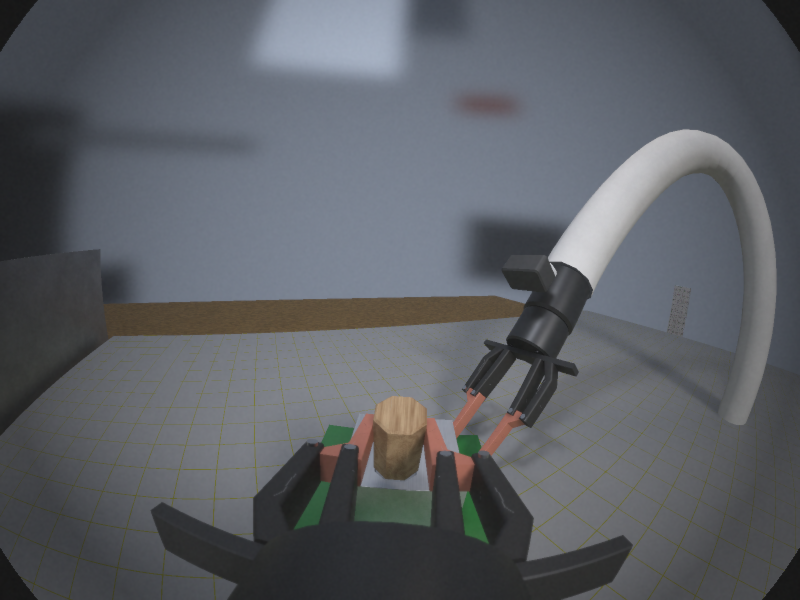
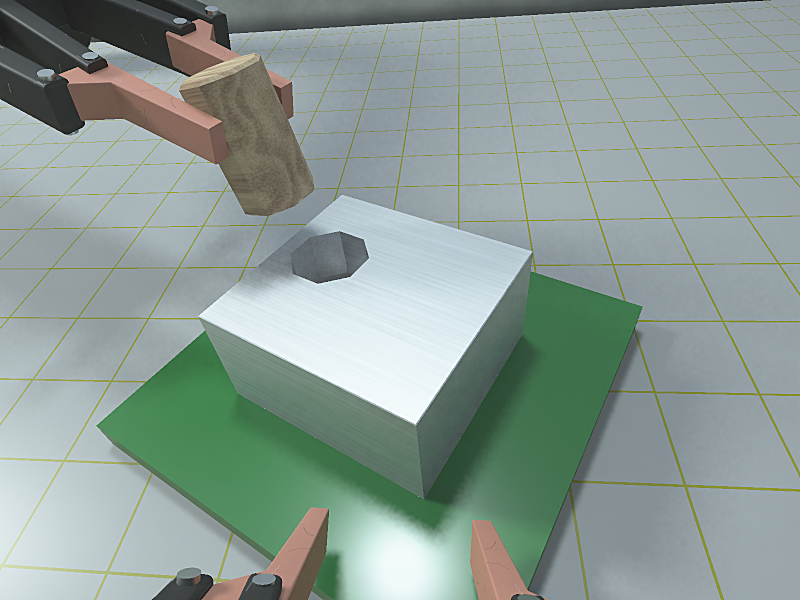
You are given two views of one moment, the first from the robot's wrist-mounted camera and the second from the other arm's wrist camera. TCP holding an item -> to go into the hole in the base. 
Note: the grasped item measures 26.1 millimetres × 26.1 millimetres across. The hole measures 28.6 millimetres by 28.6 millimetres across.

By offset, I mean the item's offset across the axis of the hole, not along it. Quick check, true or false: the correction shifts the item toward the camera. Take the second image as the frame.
True

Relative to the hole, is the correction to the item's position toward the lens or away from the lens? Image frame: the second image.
Toward the lens

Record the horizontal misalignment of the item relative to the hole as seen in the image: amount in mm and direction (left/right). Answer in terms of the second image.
12 mm left

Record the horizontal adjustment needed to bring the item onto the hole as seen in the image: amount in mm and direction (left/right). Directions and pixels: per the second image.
12 mm right

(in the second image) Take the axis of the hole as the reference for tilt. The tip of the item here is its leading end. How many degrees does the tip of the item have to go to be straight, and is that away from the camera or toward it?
10.6°, away from the camera

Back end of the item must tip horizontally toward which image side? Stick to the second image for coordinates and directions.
Right

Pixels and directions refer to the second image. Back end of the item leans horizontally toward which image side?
Left
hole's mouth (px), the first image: x=396, y=467
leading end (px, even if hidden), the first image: x=396, y=462
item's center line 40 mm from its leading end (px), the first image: x=400, y=420
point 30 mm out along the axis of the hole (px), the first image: x=398, y=434
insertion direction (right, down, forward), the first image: [-0.06, 0.98, 0.18]
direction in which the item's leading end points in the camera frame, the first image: [-0.06, 0.91, 0.42]
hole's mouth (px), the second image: x=329, y=256
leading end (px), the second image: x=281, y=198
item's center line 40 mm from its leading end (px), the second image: x=228, y=87
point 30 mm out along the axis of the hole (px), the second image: x=313, y=186
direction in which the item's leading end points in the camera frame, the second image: [0.29, 0.77, 0.57]
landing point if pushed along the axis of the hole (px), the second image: x=293, y=242
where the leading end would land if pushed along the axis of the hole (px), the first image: x=394, y=485
